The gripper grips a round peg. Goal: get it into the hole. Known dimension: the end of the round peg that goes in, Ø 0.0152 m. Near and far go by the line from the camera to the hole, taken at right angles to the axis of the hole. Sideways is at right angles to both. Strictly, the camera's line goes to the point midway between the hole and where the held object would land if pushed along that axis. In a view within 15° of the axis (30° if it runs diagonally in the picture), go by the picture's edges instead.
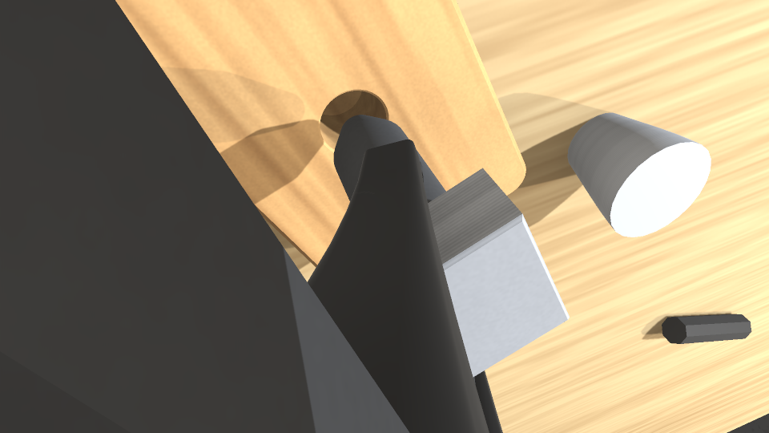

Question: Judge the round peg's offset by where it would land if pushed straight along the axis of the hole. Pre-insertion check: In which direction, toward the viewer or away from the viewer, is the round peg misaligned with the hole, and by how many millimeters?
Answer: Toward the viewer, 4 mm
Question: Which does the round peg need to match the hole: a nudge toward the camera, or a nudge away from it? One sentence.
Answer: It needs a nudge away from the camera.
